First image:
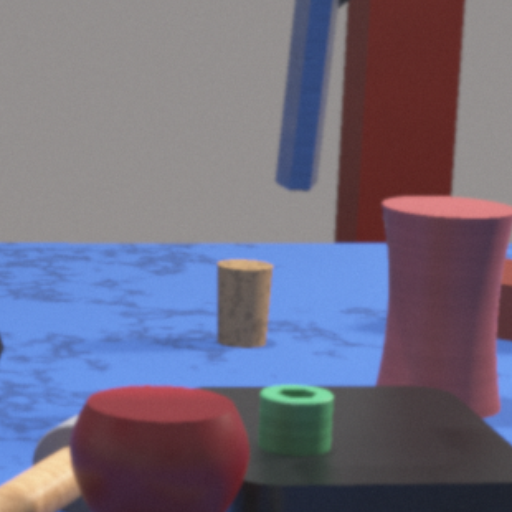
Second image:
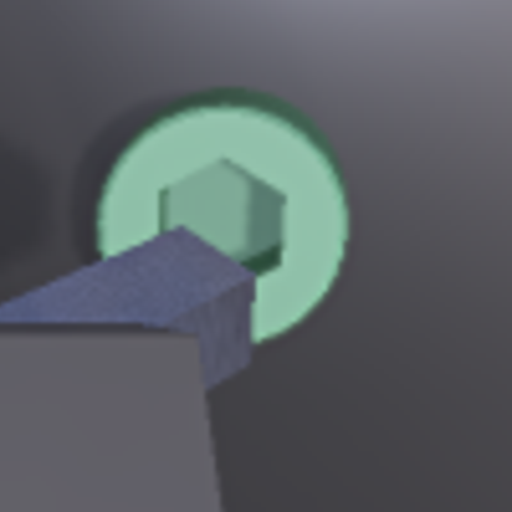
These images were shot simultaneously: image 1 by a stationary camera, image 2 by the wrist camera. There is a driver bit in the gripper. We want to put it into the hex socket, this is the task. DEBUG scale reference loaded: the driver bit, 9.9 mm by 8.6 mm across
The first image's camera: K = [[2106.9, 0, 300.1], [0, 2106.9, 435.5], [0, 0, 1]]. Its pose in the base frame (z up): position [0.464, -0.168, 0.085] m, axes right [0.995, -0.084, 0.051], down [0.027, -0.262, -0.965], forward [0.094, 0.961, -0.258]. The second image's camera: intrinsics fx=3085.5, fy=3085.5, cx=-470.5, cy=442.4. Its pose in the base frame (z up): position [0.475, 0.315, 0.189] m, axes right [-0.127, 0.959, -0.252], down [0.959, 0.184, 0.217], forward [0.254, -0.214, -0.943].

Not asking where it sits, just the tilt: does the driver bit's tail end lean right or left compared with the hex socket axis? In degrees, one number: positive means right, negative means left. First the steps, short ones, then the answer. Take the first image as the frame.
Tip at (295, 184)
30 mm back along its center line: (310, 59)
If it were straight, that would be at (302, 52)
The difference has a component of 8.1 px right
At about 4.46 px/mm, that's 8.1 / 4.46 = 1.8 mm
Its tail end leans asin(1.8 / 30) = 3° that way, so its tip points left
So: 3
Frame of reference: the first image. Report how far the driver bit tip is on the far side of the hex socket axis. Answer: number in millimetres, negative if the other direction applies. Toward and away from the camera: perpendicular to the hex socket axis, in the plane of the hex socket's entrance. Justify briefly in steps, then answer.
Tip at (295, 184), hex socket at (296, 393)
Gap along the axis ≈ 49.4 mm
Pushed straight in, it lands at (285, 393)
Its miss has a component of 0.9 px closer to the camera
Scale that way ≈ 1.02 px/mm
Offset = 0.9 / 1.02 = 0.9 mm
So: -0.9
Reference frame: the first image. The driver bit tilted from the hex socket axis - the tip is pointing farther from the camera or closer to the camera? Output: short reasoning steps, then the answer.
If it were straight, the driver bit would be seen about 82° from end-on
It's seen about 68° from end-on
Its tail end leans 82 - 68 = 14° closer to the camera, so its tip points farther from the camera
So: Farther
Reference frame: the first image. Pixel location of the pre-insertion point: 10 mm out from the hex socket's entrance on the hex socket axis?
(299, 351)
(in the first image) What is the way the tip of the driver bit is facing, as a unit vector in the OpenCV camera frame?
[-0.11, 0.87, 0.49]
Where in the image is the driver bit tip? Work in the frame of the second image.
(181, 310)
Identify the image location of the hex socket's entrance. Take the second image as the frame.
(220, 227)
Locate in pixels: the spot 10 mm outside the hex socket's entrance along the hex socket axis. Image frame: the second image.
(214, 249)
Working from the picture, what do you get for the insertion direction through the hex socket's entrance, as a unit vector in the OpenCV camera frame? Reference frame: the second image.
[0.25, -0.22, 0.94]
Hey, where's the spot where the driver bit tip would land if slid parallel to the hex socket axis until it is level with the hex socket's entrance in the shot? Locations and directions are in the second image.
(218, 187)
